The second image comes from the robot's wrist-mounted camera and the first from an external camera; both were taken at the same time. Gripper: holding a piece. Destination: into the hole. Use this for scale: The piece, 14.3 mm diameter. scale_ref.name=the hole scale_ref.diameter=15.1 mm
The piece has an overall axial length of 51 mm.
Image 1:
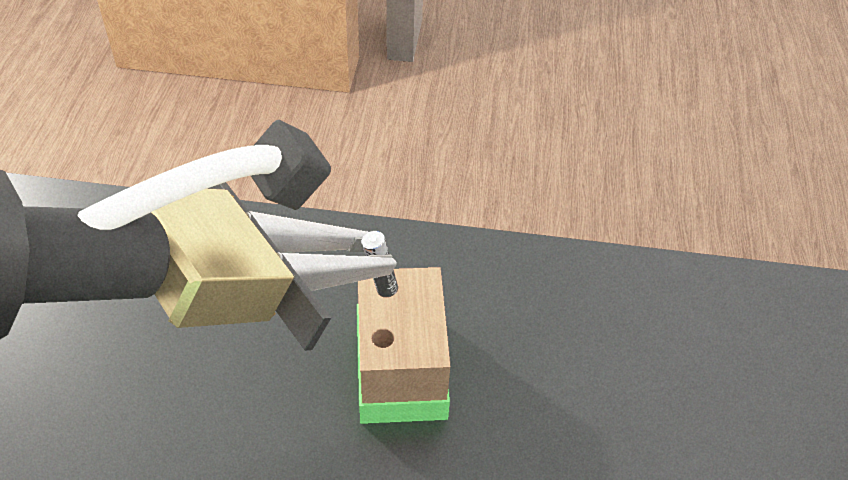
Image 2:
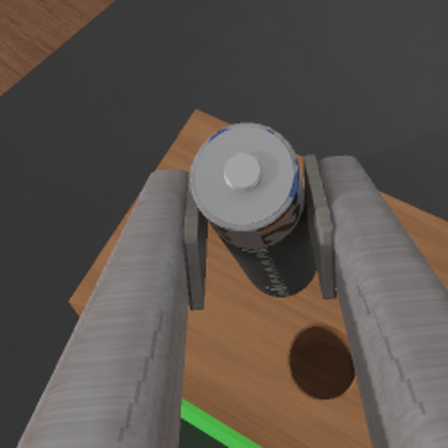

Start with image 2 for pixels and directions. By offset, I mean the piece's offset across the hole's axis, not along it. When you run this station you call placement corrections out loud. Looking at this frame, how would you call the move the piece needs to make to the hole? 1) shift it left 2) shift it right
2
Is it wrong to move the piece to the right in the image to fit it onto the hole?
No
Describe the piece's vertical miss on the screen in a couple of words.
Too far up
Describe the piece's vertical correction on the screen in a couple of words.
Move it down
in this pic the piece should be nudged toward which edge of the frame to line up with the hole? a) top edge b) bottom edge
b
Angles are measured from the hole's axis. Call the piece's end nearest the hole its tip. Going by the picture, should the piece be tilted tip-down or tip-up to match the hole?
tip-down
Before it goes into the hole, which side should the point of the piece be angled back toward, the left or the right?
It should be angled back toward the left.
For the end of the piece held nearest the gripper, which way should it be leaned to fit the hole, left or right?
right
